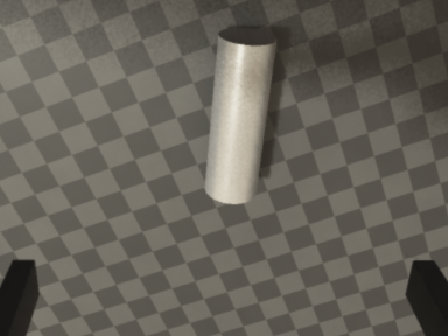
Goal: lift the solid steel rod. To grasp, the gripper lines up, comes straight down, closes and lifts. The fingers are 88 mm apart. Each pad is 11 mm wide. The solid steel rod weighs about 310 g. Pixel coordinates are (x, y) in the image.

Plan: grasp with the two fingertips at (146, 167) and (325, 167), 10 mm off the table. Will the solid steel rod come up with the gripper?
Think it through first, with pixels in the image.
Way in: clear.
The fingers overlap it by 15 mm from their tips.
Width at the pads: 24 mm
Once gripped, the pads press on it head-on.
Weight: about 310 g
Center of mass: (238, 117), 28 mm horizontally from the middle of where it's gripped
The pads can hold that.
Answer: Yes
